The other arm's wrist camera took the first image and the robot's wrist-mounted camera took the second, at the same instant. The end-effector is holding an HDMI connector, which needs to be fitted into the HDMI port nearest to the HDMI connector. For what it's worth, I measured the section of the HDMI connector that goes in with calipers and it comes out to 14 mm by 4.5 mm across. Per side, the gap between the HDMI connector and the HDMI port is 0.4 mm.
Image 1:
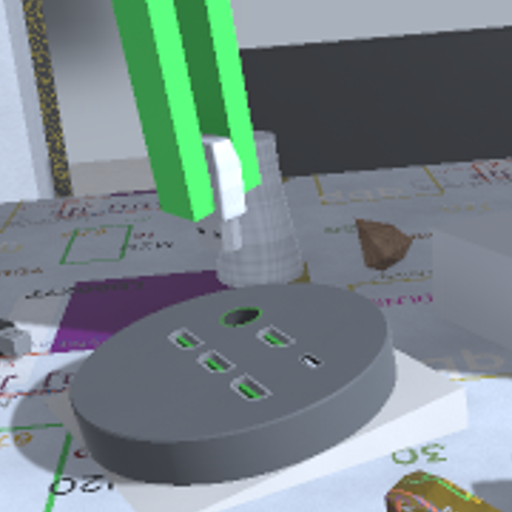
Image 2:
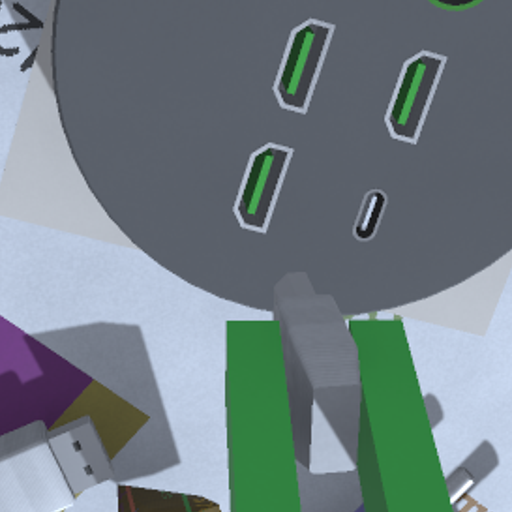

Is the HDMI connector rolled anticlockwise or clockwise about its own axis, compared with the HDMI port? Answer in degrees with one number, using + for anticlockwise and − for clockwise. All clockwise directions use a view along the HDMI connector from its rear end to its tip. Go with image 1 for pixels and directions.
17

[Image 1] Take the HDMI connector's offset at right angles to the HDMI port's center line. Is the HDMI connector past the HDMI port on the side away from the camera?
No

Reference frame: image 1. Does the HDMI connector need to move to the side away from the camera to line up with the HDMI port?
Yes
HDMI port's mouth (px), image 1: (248, 388)
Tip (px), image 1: (217, 246)
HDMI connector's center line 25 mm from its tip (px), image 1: (205, 150)
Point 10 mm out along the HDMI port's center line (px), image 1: (241, 357)
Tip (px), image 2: (288, 314)
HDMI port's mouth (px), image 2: (260, 186)
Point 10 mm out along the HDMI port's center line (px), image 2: (267, 207)
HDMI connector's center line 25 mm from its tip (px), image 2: (329, 415)
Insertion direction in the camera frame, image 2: [-0.07, -0.29, 0.95]
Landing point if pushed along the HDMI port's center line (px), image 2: (254, 203)
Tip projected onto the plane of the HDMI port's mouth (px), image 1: (253, 392)
